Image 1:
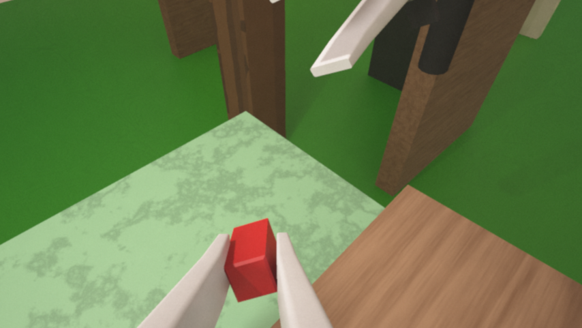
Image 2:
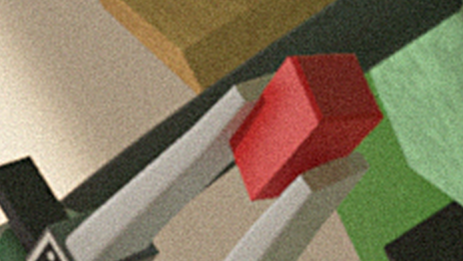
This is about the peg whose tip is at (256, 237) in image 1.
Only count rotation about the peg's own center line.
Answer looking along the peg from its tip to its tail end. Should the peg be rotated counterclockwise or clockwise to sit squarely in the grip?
counterclockwise
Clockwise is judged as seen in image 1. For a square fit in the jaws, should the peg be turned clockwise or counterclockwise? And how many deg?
17 deg clockwise
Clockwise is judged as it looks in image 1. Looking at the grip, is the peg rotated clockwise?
no
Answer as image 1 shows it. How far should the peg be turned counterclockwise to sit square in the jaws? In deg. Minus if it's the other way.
-17
